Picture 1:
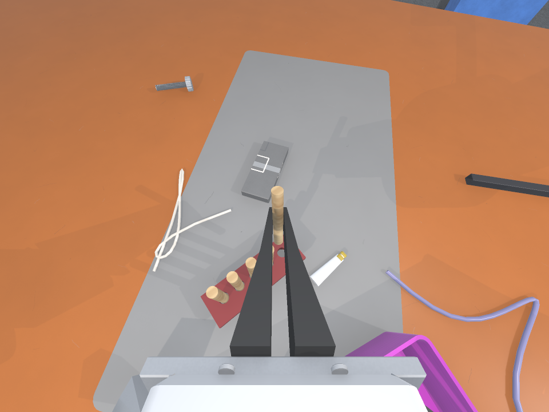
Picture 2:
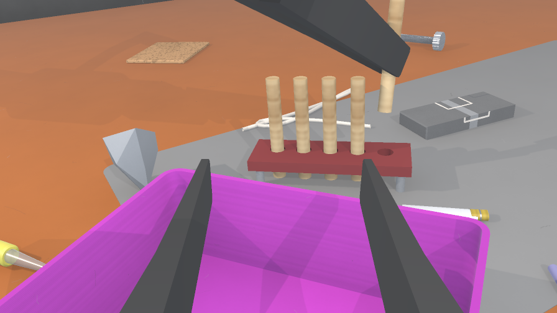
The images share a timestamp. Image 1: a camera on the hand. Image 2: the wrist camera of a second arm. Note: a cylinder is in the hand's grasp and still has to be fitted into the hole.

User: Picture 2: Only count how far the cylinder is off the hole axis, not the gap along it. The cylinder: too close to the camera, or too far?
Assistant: Too far

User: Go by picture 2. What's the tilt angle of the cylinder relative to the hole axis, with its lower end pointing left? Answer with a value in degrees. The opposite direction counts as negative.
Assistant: 5
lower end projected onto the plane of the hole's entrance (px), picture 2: (383, 147)
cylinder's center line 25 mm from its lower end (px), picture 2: (389, 67)
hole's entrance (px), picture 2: (385, 152)
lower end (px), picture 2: (384, 111)
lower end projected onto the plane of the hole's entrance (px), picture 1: (277, 248)
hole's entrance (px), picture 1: (282, 252)
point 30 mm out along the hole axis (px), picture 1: (284, 242)
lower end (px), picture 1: (278, 240)

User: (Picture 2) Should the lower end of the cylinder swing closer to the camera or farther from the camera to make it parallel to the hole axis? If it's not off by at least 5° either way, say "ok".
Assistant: farther

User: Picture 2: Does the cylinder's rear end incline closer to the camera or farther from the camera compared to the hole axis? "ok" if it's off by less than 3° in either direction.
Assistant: farther
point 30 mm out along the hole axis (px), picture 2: (386, 103)
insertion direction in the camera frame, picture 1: [-0.03, 0.45, 0.89]
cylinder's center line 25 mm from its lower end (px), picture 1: (278, 224)
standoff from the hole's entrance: 23.0 mm
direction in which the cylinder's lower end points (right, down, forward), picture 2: [-0.05, 0.95, 0.30]
